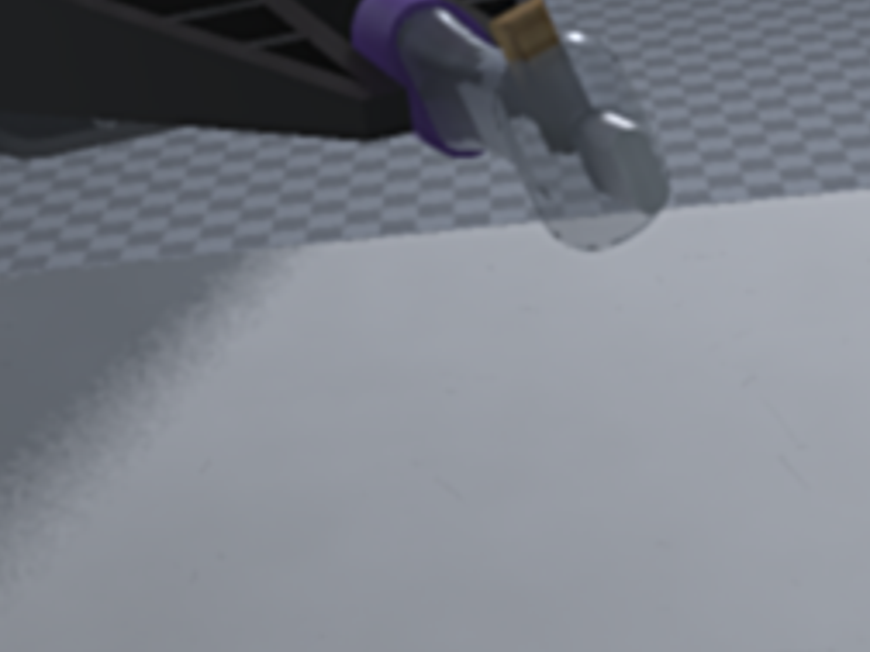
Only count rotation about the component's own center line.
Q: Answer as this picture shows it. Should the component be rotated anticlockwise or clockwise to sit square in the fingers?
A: clockwise
